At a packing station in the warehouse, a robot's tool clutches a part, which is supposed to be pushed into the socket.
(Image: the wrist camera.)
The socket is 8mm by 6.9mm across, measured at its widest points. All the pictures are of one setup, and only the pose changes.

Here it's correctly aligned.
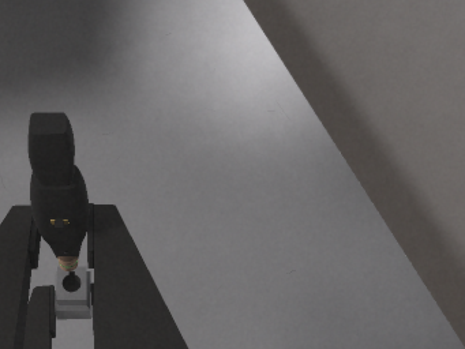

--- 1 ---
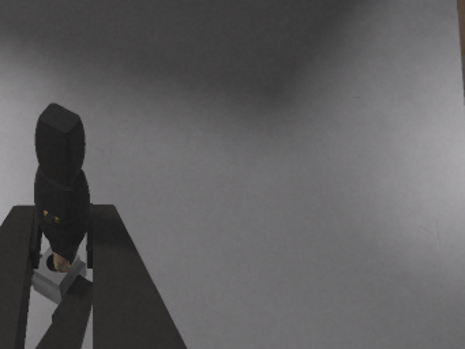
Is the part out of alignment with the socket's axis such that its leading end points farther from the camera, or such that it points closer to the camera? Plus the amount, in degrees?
closer, 1 deg

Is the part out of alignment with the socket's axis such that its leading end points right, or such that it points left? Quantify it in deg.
left, 3 deg

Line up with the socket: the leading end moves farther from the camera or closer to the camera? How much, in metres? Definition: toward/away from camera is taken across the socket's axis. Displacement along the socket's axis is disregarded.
farther, 0.004 m

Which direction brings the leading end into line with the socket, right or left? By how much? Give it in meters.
left, 0.003 m
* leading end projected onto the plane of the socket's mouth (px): (65, 271)

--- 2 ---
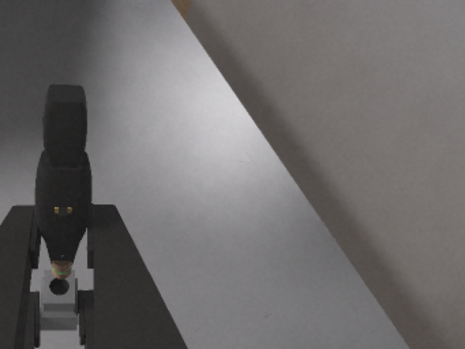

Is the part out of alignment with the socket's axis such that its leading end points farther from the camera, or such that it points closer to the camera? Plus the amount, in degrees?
0 deg

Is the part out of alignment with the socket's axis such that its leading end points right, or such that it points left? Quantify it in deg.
0 deg

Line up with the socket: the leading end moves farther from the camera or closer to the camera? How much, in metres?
farther, 0.001 m

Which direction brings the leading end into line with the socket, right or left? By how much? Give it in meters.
left, 0.001 m
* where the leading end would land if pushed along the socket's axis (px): (61, 289)

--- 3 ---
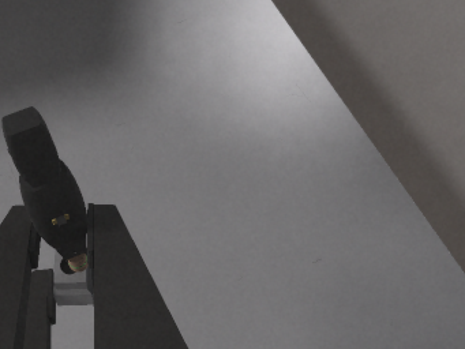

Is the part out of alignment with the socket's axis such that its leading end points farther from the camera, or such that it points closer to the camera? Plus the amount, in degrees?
closer, 1 deg

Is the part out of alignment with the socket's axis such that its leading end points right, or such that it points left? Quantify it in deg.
right, 3 deg

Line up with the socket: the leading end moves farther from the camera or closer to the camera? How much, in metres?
farther, 0.003 m

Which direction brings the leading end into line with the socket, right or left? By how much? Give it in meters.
left, 0.003 m
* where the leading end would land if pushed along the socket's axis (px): (80, 270)

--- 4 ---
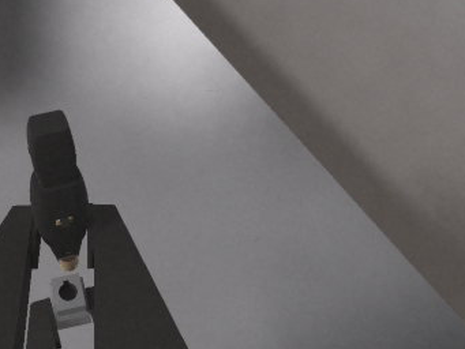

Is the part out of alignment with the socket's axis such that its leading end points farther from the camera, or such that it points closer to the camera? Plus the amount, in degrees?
0 deg

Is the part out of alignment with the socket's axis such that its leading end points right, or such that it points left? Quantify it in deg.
0 deg

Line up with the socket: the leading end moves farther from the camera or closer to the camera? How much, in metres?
closer, 0.002 m

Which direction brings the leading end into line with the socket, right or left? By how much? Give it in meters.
left, 0.002 m
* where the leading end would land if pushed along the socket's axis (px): (72, 286)

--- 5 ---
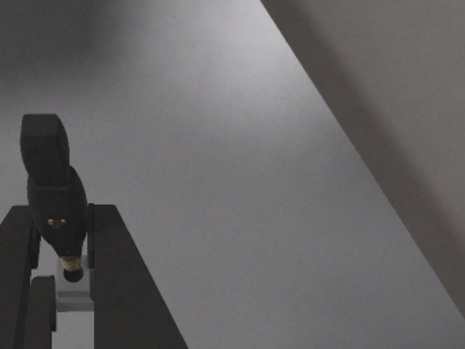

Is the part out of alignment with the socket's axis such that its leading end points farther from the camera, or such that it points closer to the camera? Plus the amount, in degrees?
closer, 1 deg

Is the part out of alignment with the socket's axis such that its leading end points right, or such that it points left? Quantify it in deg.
right, 2 deg

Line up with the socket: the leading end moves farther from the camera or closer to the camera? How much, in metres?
closer, 0.001 m

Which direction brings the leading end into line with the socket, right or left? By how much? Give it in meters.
0.000 m
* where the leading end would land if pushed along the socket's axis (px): (73, 269)

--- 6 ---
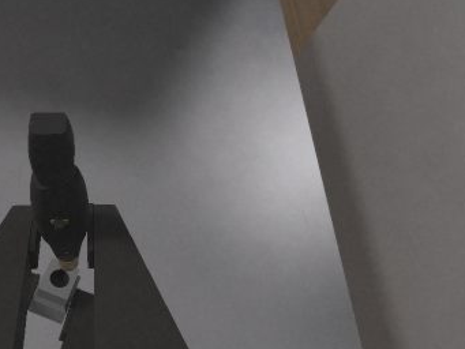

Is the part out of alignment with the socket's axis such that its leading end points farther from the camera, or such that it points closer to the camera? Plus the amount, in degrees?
farther, 7 deg

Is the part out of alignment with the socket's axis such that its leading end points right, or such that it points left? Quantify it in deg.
right, 10 deg

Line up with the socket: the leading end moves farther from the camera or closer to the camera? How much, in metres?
0.000 m

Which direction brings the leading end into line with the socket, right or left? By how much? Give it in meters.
left, 0.001 m
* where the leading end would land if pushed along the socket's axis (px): (63, 278)

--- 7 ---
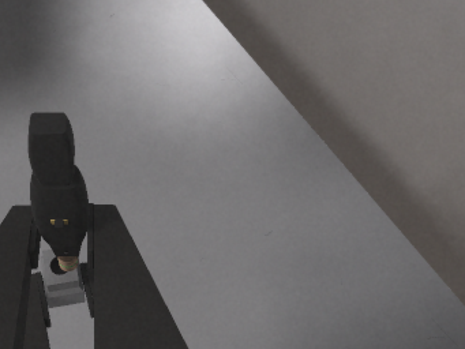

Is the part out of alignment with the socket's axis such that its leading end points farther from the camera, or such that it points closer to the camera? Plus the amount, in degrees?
0 deg

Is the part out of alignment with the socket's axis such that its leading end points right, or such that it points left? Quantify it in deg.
0 deg

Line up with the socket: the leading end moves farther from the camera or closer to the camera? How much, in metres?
farther, 0.002 m

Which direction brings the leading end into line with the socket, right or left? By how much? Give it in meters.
left, 0.003 m
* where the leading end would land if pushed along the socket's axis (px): (69, 268)
